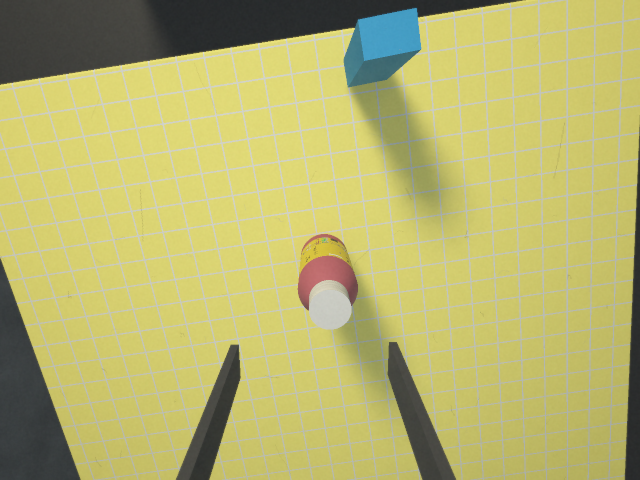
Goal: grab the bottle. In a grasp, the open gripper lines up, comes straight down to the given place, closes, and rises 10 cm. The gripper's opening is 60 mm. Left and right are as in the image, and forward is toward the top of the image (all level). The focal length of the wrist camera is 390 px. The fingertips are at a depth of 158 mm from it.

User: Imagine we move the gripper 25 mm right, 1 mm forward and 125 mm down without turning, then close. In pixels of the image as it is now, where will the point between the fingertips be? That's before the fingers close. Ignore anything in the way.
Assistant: (347, 264)

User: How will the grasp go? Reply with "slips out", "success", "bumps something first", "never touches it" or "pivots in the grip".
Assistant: slips out
